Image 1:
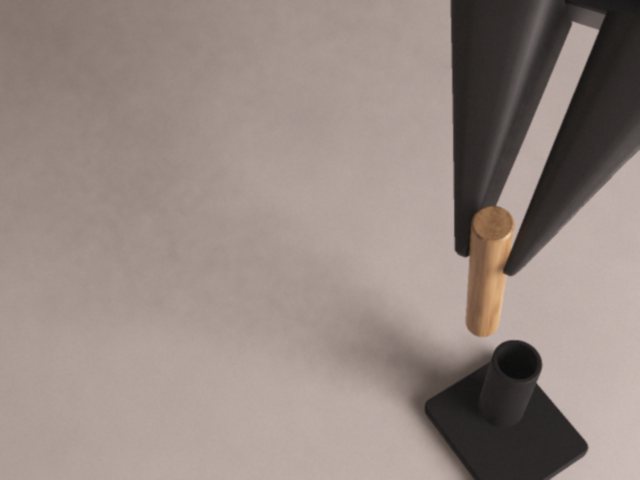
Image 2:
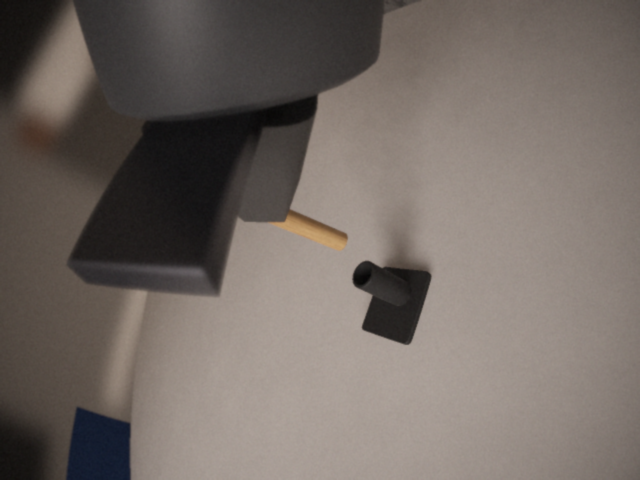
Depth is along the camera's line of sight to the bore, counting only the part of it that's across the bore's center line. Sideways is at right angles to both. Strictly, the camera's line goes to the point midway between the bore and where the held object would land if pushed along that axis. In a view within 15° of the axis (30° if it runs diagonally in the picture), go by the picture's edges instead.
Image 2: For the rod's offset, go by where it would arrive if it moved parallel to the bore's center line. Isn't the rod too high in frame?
Yes
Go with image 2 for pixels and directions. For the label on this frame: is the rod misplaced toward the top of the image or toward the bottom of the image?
Top
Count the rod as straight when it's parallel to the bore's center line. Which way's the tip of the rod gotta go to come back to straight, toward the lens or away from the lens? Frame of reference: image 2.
Away
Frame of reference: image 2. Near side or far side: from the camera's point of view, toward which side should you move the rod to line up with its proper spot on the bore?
Near side
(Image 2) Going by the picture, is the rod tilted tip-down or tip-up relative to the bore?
tip-up
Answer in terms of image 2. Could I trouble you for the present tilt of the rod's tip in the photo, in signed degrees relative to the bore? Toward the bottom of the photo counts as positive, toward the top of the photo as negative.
-6°
